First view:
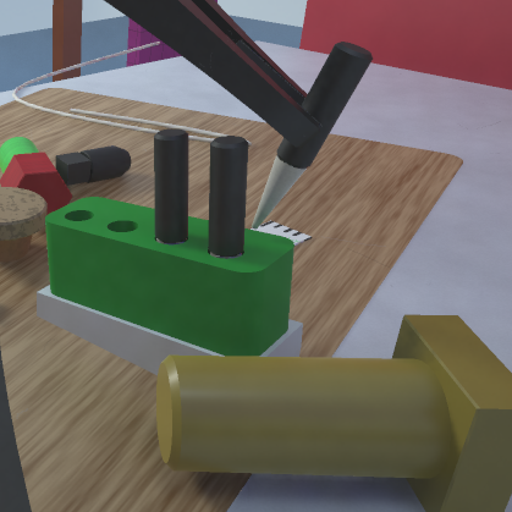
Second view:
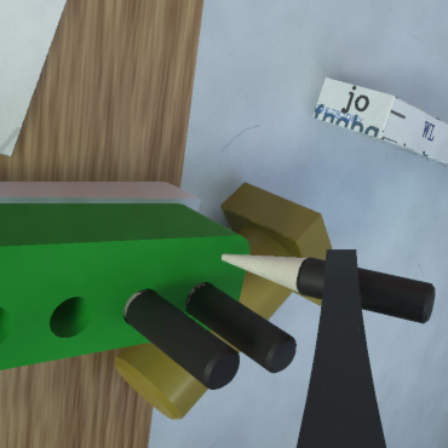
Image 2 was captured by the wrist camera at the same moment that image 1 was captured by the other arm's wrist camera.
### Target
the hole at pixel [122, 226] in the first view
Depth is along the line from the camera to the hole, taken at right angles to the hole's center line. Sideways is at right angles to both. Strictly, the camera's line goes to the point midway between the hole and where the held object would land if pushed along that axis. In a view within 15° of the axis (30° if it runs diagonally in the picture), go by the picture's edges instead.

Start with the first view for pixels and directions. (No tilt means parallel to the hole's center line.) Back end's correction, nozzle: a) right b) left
b

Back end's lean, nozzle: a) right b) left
a

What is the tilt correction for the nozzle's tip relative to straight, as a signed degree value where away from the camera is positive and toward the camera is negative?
-6°

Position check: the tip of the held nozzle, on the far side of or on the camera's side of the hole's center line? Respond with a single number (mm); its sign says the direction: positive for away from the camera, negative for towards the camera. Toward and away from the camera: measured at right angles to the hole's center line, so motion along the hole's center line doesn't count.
-9

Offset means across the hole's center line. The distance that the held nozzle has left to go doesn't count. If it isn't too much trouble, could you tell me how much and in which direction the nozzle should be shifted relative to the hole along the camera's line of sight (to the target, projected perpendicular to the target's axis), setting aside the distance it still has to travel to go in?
9 mm away from the camera

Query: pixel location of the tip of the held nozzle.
(254, 227)

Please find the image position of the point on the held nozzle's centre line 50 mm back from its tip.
(336, 81)

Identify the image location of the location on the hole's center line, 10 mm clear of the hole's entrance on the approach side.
(122, 199)

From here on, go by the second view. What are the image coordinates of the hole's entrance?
(71, 317)

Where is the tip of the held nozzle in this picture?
(223, 257)

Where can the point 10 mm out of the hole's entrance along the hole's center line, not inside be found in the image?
(92, 335)

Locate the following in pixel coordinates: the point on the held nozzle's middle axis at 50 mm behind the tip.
(394, 295)

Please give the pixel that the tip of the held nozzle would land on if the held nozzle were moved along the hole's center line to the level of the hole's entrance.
(216, 252)

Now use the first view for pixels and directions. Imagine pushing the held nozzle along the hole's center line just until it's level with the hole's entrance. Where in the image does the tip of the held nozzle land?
(253, 236)
